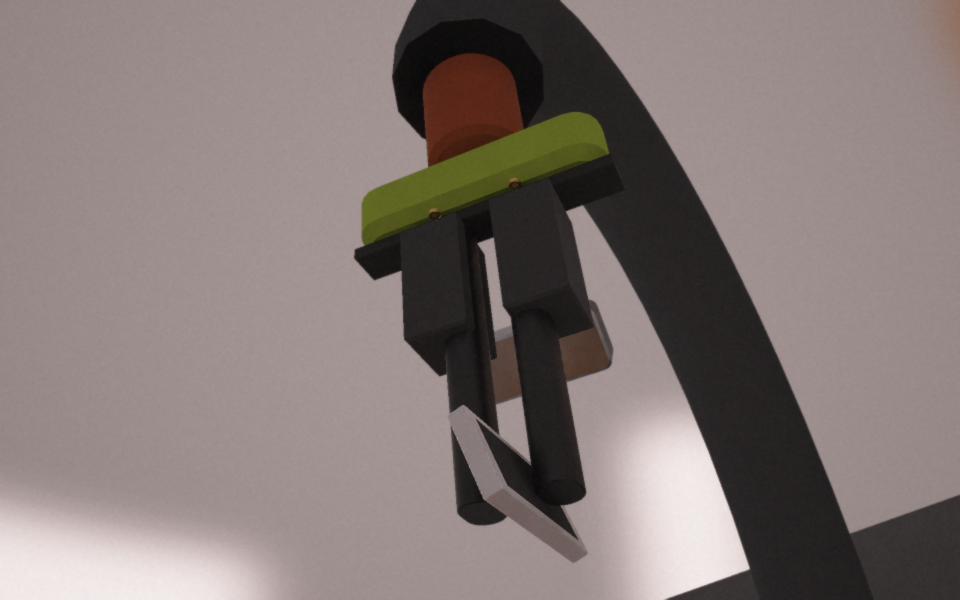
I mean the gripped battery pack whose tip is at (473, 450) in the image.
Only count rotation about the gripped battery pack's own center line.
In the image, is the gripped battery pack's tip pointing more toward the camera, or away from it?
toward
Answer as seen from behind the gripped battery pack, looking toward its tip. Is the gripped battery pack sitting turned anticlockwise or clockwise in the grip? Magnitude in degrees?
18 deg clockwise
